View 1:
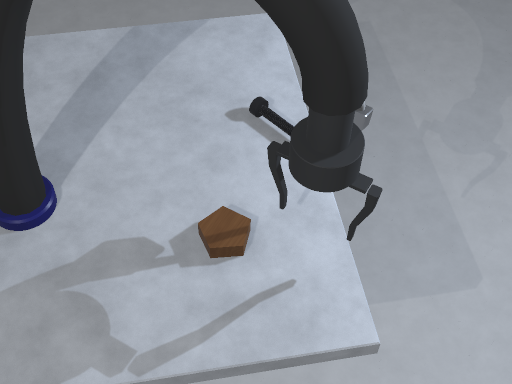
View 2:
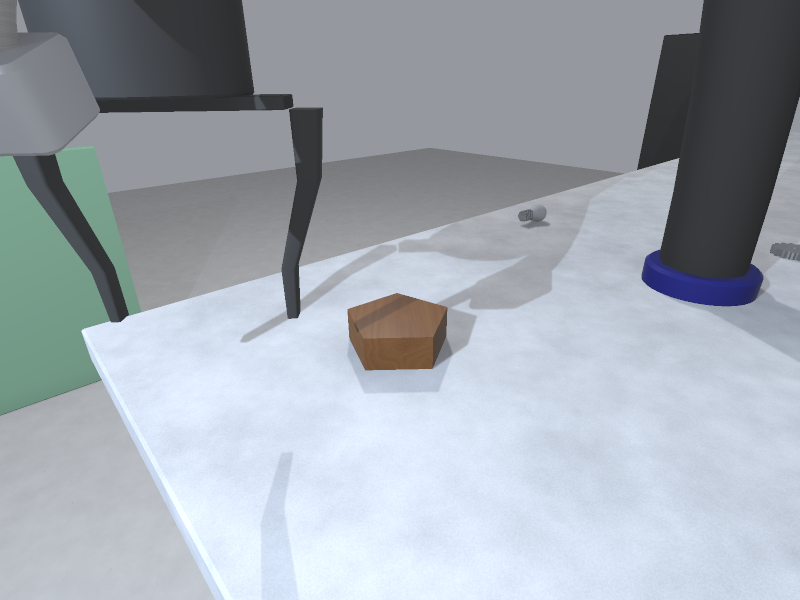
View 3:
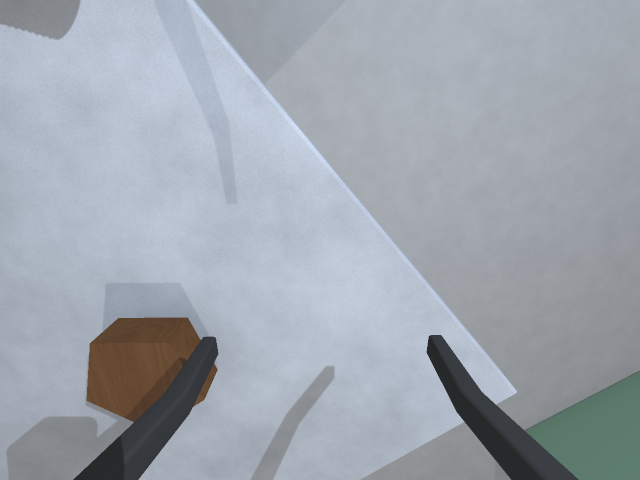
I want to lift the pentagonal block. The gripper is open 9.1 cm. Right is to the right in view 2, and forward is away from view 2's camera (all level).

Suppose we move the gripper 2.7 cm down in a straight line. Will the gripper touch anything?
No
